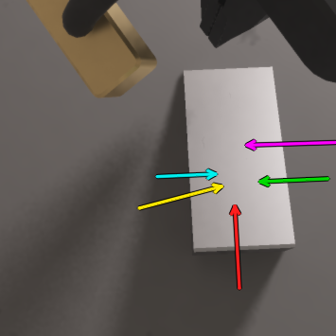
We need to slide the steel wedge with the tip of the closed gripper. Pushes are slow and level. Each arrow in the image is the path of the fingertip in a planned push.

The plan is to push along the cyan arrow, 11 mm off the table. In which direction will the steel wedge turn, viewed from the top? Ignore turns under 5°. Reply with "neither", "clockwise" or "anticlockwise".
clockwise
